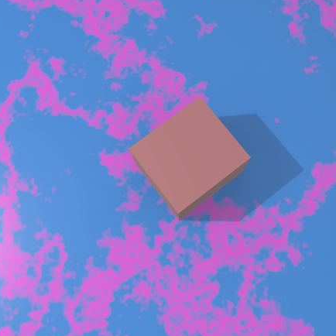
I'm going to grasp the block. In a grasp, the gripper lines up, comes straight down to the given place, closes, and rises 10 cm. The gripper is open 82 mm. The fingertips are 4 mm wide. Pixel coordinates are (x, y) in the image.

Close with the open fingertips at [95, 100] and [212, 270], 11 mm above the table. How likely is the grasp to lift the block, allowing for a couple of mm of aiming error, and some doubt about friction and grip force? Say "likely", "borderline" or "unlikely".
borderline
